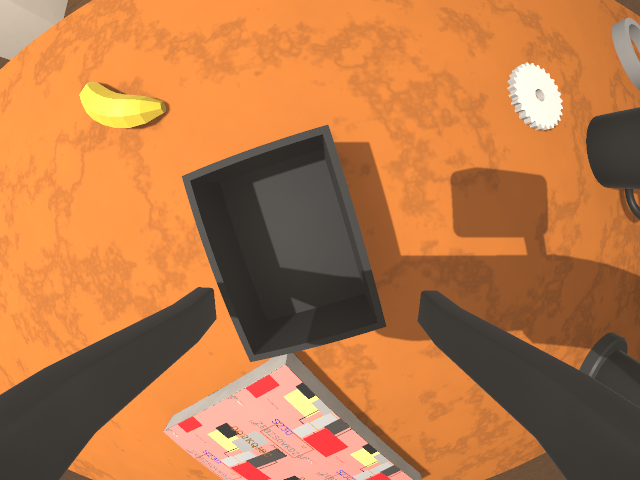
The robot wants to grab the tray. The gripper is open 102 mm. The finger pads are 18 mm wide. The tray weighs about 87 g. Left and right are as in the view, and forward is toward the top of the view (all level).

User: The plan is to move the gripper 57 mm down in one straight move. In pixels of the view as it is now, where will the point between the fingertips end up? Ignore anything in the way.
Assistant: (317, 276)

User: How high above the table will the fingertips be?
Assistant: 6 mm

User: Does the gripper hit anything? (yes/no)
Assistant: yes
